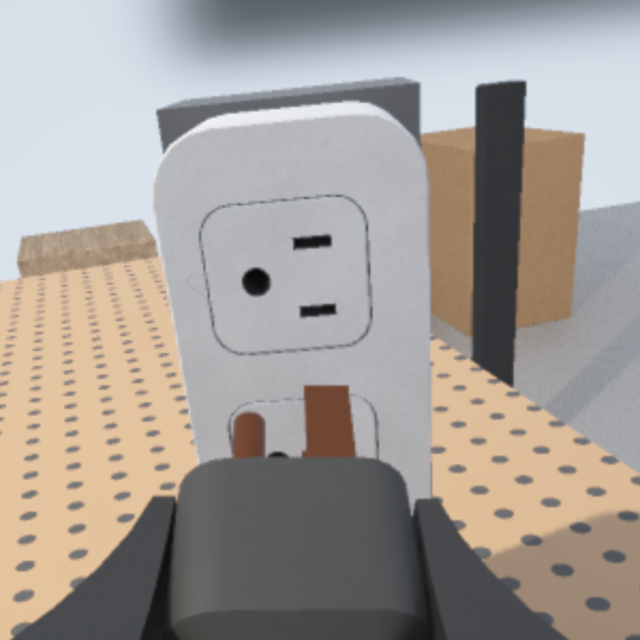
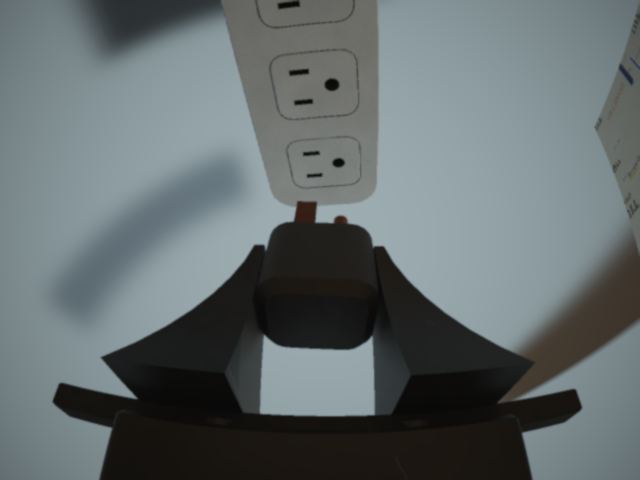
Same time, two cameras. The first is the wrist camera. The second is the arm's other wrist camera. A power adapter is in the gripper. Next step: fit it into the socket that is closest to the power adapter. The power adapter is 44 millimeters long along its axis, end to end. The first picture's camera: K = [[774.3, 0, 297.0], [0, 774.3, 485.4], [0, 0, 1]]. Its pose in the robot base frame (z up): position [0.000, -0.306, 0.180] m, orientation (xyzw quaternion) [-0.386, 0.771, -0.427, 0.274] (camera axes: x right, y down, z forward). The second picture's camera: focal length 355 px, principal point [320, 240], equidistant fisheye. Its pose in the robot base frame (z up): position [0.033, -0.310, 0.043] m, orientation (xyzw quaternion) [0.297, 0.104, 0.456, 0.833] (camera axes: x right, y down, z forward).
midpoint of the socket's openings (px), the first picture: [287, 279]
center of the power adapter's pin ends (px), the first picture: [289, 421]
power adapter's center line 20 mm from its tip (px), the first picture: [292, 523]
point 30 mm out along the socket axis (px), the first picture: [281, 330]
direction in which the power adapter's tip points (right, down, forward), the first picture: [-0.03, -0.73, 0.69]
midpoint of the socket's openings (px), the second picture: [324, 163]
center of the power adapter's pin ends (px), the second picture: [322, 219]
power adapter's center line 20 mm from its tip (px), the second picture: [320, 258]
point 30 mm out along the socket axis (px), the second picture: [326, 217]
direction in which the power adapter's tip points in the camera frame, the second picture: [0.04, -0.59, 0.80]
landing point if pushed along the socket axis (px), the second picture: [321, 144]
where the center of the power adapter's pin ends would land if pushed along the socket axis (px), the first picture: [295, 334]

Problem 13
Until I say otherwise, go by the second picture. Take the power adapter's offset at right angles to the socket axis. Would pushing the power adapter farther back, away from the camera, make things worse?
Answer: No

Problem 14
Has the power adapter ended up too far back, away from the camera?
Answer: No

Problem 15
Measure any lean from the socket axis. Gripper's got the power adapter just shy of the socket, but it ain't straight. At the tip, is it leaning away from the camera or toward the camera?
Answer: Away

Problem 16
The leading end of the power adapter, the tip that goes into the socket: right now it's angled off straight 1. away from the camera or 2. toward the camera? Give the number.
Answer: 1

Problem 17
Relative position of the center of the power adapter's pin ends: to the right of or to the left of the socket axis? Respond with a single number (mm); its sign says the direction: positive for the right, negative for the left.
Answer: -1.3

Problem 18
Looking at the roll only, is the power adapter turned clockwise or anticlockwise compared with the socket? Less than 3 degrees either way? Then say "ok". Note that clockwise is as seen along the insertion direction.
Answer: clockwise

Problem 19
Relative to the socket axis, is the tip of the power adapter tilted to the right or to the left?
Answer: right
